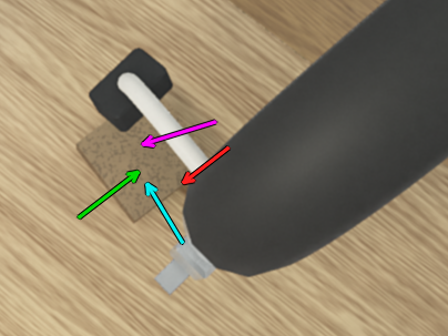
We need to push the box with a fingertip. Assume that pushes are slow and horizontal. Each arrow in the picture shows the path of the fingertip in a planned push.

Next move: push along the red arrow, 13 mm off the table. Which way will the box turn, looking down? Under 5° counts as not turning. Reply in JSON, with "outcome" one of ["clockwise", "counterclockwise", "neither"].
{"outcome": "clockwise"}
